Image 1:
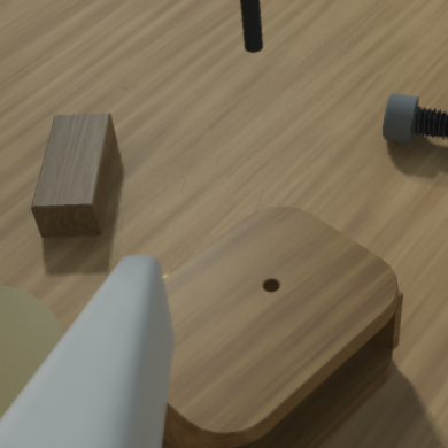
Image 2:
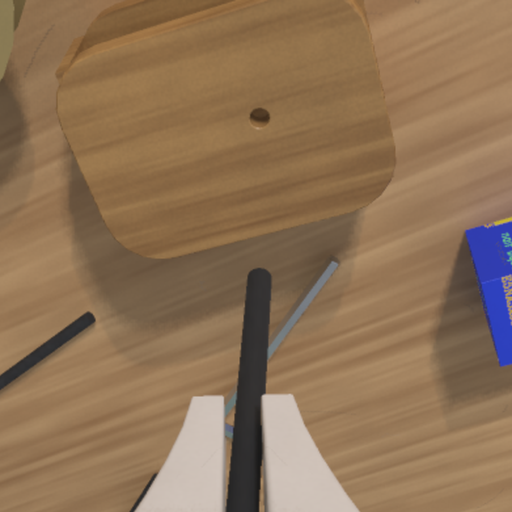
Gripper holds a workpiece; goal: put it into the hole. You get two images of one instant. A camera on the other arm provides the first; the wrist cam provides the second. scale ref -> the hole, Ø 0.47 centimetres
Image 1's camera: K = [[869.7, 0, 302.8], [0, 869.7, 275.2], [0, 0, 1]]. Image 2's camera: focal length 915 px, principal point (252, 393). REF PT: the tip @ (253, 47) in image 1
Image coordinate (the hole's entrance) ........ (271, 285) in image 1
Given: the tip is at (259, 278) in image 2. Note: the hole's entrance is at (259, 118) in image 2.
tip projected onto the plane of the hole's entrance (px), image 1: (271, 274)
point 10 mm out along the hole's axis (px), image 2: (258, 136)
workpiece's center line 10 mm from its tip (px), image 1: (250, 7)
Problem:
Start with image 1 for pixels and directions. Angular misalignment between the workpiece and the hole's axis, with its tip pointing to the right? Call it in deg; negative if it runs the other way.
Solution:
0
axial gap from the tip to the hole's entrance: 76.6 mm
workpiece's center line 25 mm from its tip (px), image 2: (252, 371)
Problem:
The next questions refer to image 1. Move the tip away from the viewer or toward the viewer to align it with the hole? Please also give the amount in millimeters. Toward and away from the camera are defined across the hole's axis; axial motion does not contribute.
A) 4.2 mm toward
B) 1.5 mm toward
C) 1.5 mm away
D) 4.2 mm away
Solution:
A
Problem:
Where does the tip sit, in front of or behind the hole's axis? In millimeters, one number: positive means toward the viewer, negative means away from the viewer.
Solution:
-4.2
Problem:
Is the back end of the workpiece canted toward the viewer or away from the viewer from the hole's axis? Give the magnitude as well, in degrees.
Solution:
toward, 2°
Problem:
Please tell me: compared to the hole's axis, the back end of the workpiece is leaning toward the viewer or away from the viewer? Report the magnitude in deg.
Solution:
toward, 2°
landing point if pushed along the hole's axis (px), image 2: (268, 103)
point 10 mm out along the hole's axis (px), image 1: (269, 261)
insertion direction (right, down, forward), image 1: [0.02, 0.66, 0.75]
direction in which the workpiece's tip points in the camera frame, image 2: [0.05, -0.65, 0.76]
